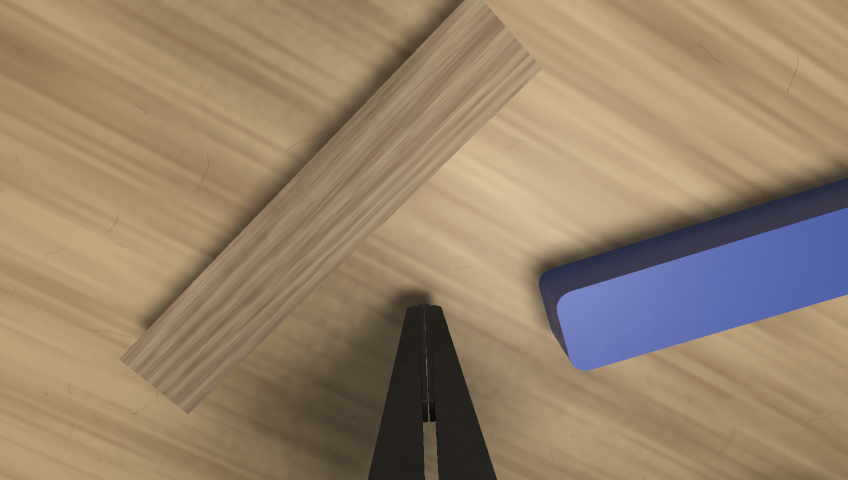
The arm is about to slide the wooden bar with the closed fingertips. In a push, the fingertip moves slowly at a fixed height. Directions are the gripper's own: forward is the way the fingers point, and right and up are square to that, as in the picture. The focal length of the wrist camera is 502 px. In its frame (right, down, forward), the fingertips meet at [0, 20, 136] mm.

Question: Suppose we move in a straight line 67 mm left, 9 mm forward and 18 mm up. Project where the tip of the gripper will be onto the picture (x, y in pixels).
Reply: [163, 252]

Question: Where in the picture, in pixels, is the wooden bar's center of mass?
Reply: [322, 217]

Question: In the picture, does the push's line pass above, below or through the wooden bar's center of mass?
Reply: Below it

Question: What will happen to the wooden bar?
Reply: It slides, and turns clockwise by about 30° (seen from above).
